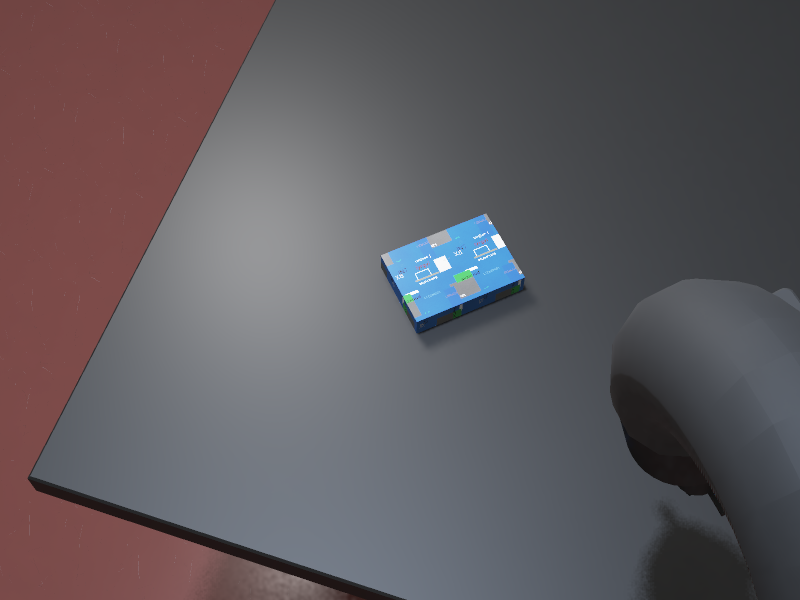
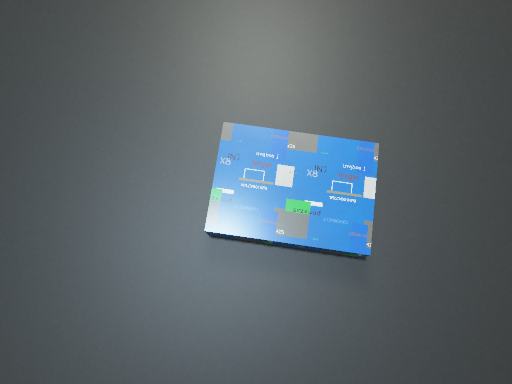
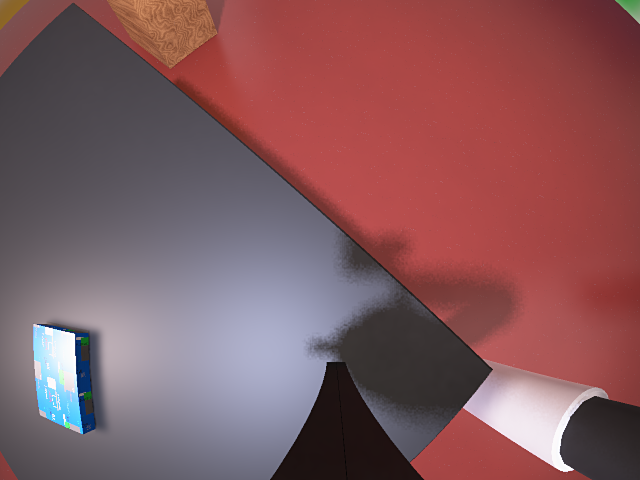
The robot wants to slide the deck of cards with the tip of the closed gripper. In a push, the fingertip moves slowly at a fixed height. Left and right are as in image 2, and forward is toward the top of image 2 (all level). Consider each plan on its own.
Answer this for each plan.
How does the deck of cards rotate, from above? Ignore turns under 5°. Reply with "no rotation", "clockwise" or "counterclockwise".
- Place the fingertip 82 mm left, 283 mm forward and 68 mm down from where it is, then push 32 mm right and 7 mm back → no rotation
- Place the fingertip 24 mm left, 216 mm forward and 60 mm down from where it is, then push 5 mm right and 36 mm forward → no rotation
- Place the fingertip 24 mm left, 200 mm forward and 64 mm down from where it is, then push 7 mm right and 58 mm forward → no rotation
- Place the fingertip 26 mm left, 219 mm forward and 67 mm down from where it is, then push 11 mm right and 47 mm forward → no rotation
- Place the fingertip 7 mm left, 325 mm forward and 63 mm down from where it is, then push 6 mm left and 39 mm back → no rotation
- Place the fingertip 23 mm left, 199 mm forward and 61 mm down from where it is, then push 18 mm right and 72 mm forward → counterclockwise
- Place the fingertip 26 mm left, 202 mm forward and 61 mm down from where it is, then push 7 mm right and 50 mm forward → no rotation
